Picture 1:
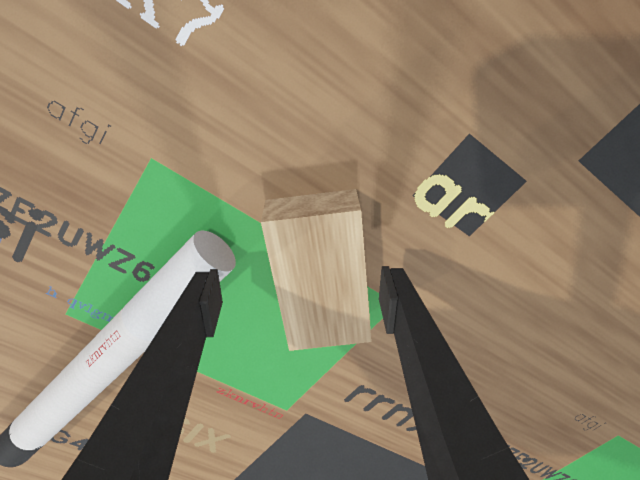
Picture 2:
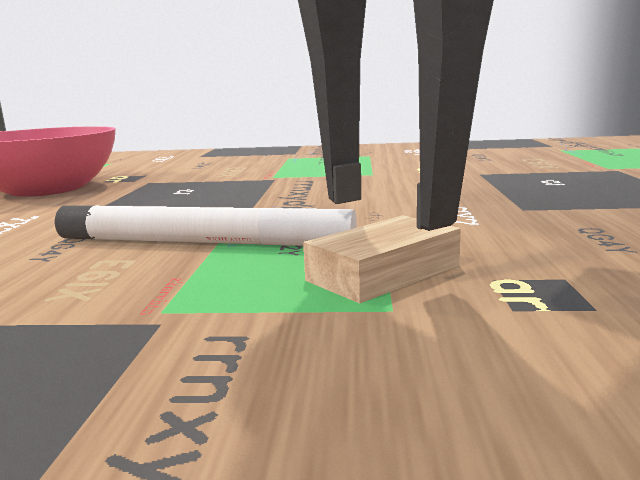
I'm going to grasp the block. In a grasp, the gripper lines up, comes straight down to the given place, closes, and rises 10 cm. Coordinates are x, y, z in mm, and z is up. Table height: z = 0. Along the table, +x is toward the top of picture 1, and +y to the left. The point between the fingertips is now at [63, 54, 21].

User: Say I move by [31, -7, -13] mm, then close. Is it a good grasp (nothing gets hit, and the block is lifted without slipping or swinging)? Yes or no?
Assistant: No

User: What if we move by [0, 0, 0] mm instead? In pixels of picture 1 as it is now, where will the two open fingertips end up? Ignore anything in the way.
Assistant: [221, 285] and [380, 282]

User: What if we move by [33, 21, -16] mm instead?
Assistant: [142, 158] and [307, 156]

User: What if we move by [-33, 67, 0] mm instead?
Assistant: [28, 367] and [171, 364]

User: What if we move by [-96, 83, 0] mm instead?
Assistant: [44, 477] and [161, 474]
